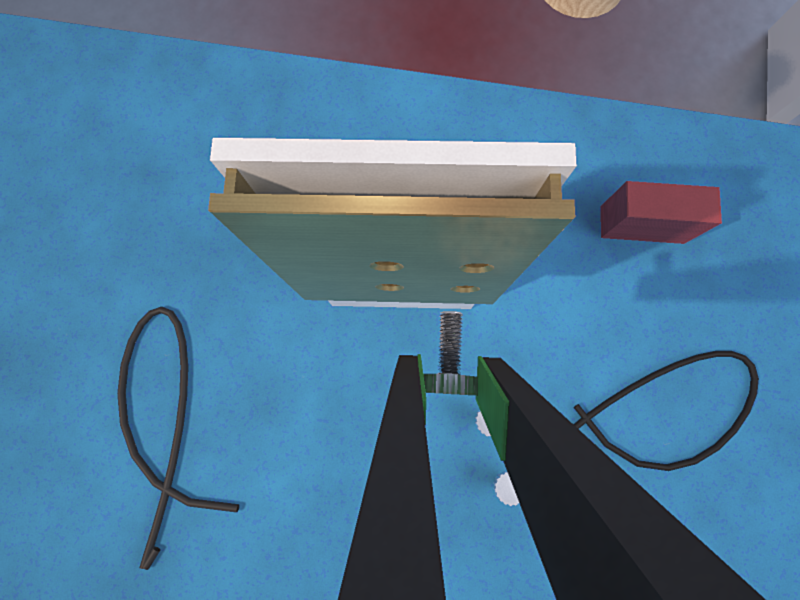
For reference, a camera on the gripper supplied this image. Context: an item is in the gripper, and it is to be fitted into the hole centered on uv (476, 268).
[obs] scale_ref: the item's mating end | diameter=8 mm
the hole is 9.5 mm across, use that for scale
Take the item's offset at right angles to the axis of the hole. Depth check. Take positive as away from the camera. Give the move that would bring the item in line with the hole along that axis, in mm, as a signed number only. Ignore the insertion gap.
+12.3
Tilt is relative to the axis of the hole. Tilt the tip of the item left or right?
Left
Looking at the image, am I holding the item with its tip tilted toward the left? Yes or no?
No
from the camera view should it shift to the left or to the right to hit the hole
to the right
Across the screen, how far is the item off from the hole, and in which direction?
8.8 mm to the left
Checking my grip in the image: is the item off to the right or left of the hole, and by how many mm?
Left, 8.8 mm
